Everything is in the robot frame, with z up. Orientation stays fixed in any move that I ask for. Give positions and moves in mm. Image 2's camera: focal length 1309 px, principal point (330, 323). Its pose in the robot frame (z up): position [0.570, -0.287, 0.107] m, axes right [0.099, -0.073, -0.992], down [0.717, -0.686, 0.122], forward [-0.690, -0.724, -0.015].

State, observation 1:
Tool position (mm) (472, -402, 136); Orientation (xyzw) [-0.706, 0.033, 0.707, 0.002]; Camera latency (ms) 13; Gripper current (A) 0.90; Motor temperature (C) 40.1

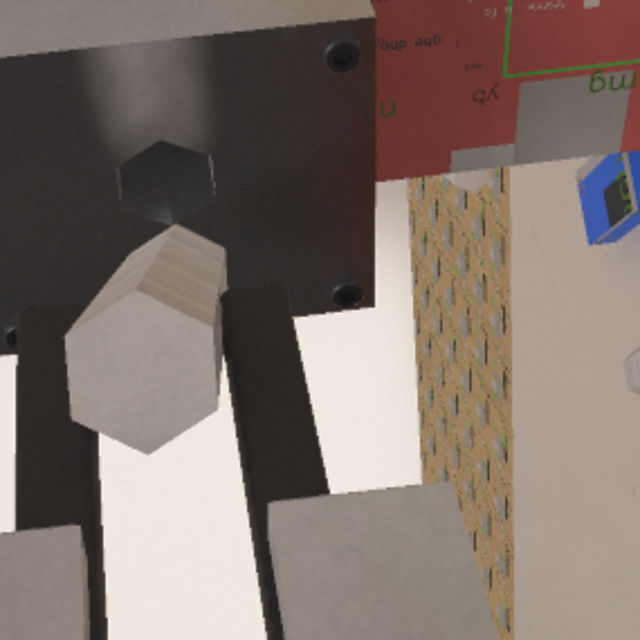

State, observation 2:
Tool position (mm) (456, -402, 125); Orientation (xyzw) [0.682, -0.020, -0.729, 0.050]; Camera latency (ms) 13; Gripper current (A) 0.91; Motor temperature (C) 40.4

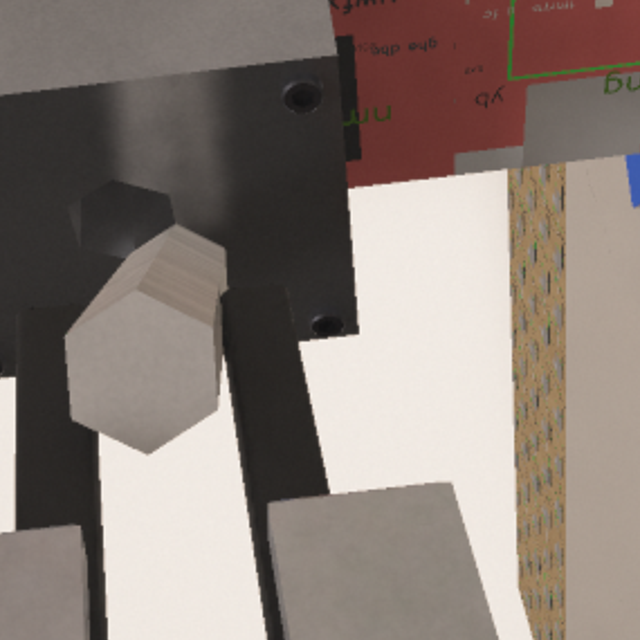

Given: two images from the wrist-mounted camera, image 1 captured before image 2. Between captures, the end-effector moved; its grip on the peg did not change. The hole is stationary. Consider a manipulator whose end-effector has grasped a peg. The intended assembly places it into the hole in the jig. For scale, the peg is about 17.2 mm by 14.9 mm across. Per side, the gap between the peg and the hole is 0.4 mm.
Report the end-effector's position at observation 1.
(472, -402, 136)
